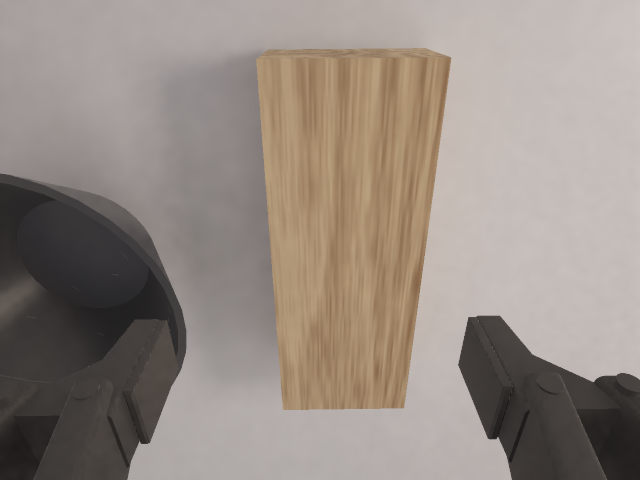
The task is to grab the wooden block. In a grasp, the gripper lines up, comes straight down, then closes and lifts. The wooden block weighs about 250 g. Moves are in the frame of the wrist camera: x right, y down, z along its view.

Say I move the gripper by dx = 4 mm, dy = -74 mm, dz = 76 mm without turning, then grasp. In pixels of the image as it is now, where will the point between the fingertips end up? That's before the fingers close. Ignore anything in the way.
[327, 128]

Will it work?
No

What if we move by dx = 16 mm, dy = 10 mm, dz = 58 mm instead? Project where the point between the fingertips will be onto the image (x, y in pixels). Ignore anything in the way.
[358, 331]

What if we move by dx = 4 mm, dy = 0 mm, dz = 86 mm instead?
[328, 295]

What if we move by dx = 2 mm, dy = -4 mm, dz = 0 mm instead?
[327, 328]

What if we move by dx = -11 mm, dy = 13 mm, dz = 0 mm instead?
[276, 393]
